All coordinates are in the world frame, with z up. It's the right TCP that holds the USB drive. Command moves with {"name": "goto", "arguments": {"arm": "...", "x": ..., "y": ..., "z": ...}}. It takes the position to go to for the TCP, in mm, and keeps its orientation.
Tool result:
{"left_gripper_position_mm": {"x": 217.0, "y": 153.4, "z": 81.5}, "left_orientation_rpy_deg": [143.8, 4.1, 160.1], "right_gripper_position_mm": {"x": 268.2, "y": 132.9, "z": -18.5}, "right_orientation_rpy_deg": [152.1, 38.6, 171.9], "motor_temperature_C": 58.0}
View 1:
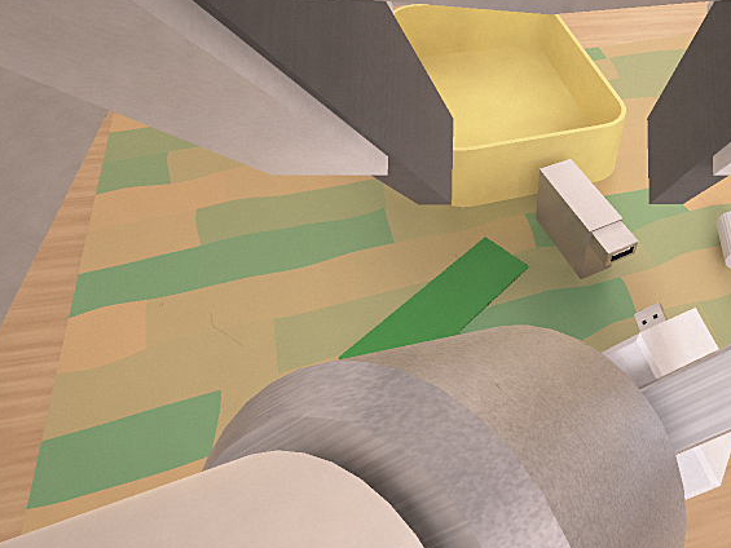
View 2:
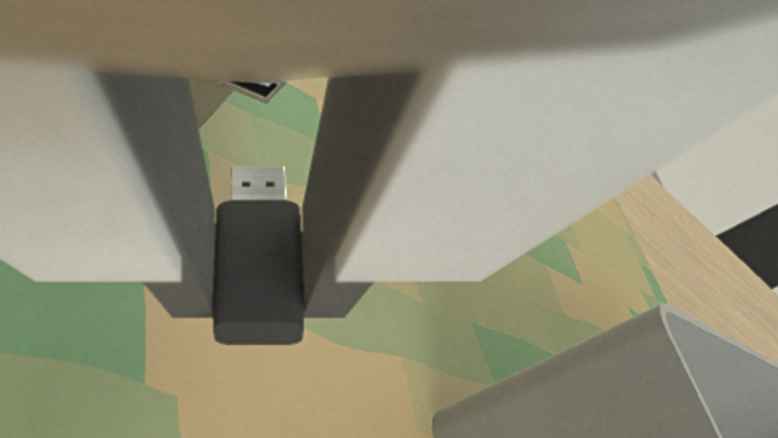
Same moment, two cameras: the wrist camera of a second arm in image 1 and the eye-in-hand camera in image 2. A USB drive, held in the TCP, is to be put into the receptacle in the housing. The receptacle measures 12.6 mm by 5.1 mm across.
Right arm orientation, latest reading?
[152.1, 38.6, 171.9]
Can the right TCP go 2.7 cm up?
{"name": "goto", "arguments": {"arm": "right", "x": 268.2, "y": 132.9, "z": 8.5}}
